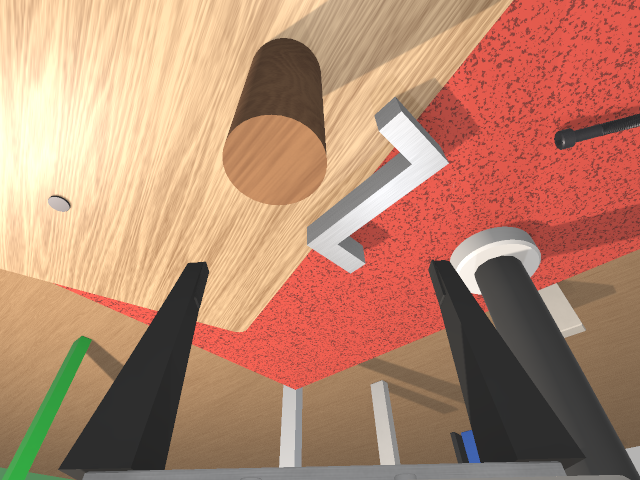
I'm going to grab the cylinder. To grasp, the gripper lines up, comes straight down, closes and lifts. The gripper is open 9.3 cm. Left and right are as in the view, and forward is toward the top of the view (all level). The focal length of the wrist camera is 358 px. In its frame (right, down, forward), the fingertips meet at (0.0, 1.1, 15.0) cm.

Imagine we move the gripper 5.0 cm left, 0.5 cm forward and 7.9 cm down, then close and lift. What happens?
A finger hits the cylinder on the way in.
